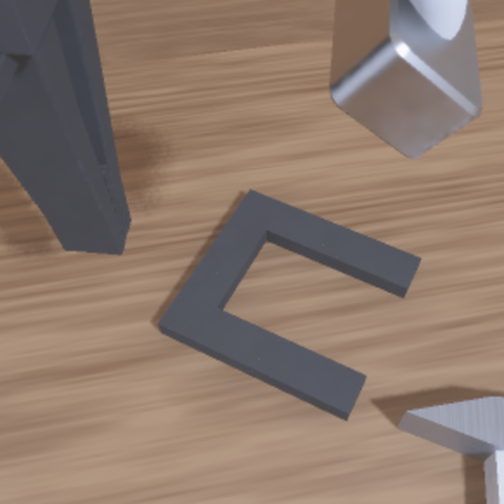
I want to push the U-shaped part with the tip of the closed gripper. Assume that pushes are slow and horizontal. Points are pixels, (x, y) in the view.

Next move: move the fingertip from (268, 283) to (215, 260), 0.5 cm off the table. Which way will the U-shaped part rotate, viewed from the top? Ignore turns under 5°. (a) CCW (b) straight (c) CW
b
